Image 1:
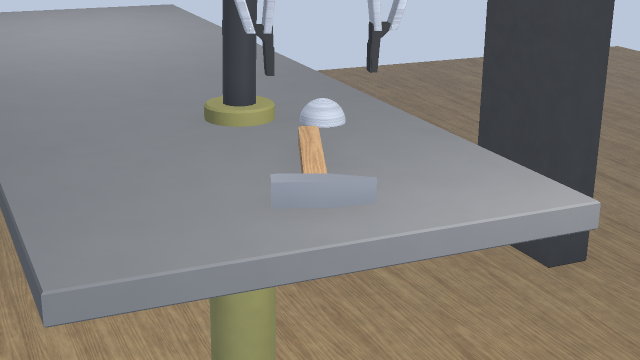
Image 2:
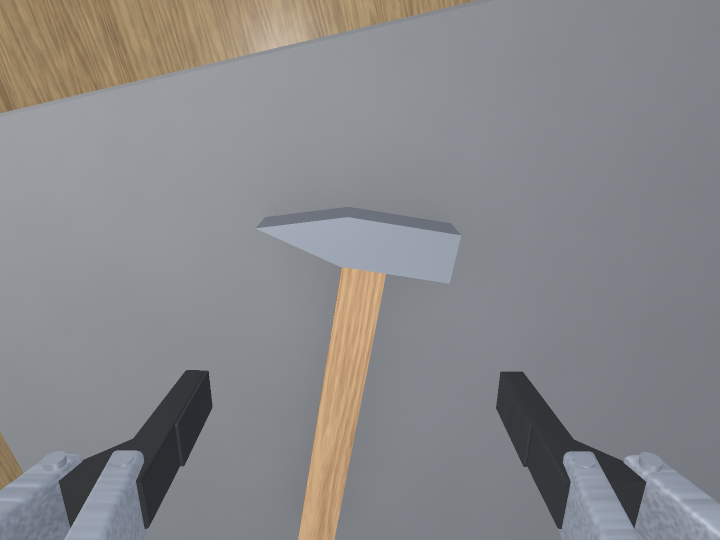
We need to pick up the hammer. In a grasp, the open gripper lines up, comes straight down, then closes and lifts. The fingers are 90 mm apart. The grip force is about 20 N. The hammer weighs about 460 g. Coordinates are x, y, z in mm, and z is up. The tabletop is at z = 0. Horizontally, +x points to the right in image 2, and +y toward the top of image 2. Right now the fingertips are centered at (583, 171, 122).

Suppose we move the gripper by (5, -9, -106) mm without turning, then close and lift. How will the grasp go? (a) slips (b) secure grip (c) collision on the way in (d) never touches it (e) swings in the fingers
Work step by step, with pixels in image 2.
Open fingertips: (280, 290) and (448, 291)
Their height above the table: 15 mm
Way in: clear.
The fingers overlap it by 4 mm from their tips.
Width at the pads: 24 mm
Once gripped, the pads press on it about 5° from head-on.
Weight: about 460 g
Center of mass: (370, 263), 16 mm horizontally from the middle of where it's gripped
The pads can hold that.
Answer: b
